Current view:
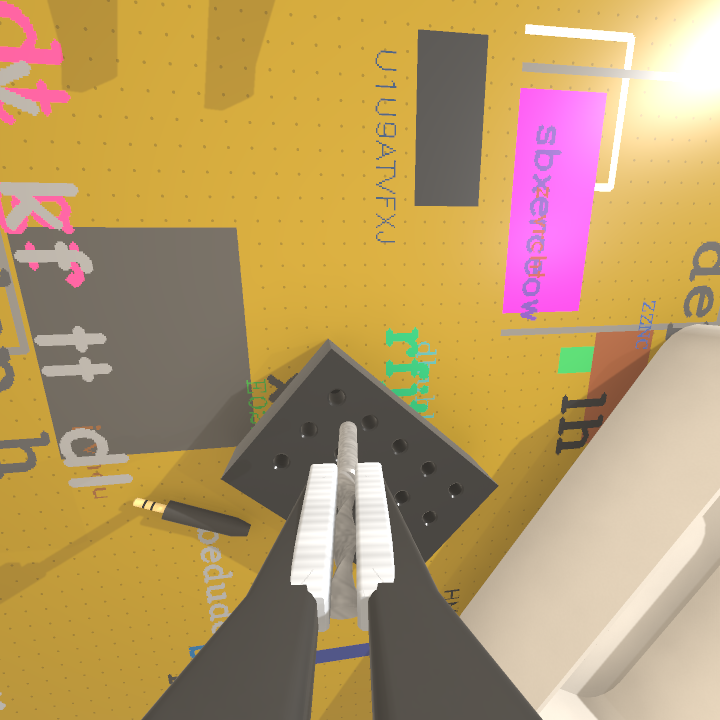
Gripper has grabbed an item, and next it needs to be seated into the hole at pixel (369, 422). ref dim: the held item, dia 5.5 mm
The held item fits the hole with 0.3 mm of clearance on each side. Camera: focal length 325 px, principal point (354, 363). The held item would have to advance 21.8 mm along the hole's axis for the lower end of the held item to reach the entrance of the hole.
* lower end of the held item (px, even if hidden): (348, 428)
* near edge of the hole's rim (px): (367, 416)
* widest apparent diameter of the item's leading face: 14 px
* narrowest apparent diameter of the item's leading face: 12 px
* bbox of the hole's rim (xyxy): [361, 415, 376, 430]
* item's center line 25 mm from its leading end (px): (347, 475)
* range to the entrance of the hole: 13.1 cm
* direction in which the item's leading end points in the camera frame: [-0.01, -0.28, 0.96]
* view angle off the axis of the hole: 25°
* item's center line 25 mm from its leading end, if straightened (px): (359, 469)
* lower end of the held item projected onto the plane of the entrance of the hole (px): (342, 405)
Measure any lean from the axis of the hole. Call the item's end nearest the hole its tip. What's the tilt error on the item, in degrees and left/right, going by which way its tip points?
8° right
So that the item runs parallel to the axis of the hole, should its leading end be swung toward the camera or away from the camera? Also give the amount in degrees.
1° away
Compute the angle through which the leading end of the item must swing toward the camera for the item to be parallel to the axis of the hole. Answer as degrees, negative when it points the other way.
-1
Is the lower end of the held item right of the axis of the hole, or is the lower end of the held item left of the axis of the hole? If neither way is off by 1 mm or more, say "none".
left
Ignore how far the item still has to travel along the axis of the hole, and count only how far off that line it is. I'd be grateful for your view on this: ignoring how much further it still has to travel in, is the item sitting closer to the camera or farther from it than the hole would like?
closer
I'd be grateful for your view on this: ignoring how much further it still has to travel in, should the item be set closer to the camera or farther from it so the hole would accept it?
farther
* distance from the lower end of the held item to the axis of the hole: 13.3 mm
